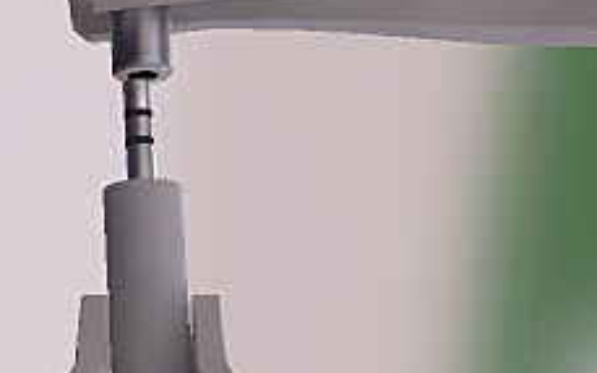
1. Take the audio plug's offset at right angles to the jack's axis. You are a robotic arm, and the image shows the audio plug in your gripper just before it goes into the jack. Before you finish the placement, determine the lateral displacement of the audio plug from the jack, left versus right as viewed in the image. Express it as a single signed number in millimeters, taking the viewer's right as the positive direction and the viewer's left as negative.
-0.8 mm

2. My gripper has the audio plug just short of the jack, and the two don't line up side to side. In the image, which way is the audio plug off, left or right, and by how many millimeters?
Left, 0.8 mm
